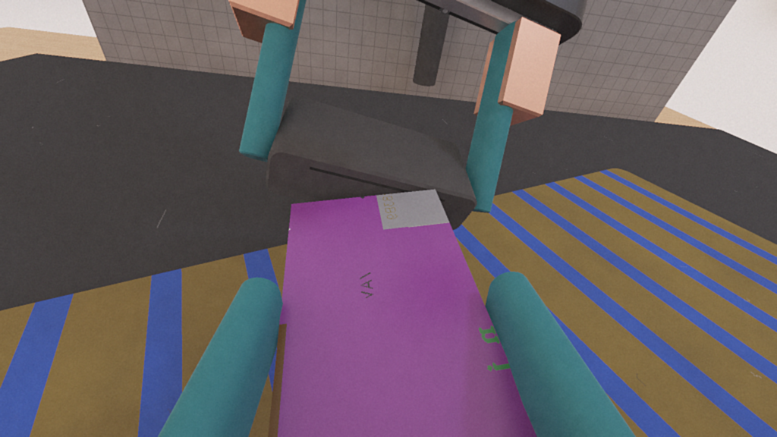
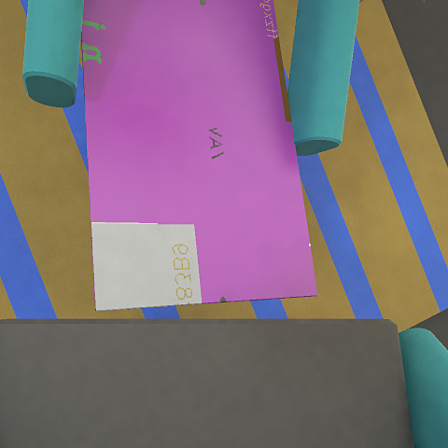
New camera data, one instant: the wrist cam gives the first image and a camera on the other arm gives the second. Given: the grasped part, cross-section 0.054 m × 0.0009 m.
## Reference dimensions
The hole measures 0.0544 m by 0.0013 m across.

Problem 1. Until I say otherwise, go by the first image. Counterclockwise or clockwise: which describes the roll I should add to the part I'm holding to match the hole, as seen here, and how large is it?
Clockwise, 20°.

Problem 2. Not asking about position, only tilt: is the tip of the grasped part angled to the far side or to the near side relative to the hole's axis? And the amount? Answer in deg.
3° to the far side

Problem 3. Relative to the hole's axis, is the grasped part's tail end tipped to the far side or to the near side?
near side

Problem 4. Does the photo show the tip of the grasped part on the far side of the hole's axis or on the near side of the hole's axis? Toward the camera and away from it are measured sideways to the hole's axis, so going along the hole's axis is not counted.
far side

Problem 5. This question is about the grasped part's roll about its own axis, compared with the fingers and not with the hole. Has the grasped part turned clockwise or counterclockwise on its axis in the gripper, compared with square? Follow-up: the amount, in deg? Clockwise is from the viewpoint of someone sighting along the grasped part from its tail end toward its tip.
1° counterclockwise

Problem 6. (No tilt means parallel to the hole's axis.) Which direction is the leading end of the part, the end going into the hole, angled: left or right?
left

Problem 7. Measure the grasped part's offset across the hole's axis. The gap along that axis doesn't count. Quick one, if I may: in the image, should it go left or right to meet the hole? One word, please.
right
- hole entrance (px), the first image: (381, 185)
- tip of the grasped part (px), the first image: (365, 197)
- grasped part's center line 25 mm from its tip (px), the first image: (373, 248)
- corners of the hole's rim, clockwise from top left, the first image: (312, 167), (443, 199), (441, 201), (312, 170)
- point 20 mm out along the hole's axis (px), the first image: (383, 225)
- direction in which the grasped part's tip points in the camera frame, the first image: [-0.14, -0.69, 0.71]
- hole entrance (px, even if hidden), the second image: (195, 320)
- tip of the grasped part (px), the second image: (218, 302)
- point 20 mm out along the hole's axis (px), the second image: (194, 230)
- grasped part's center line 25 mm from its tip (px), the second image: (207, 196)
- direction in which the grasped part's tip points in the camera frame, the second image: [0.09, 0.98, -0.16]
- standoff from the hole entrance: 4 mm
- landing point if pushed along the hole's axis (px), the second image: (219, 322)
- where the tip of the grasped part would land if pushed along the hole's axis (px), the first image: (365, 189)
